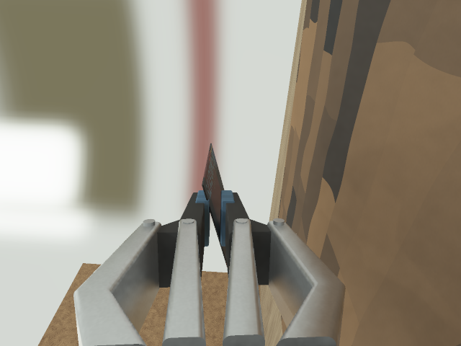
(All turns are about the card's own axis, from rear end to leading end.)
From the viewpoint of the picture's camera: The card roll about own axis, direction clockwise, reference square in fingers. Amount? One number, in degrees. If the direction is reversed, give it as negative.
-15
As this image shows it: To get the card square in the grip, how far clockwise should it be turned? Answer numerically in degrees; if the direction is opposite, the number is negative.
15
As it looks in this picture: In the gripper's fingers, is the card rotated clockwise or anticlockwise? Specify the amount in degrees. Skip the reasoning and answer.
anticlockwise, 15°
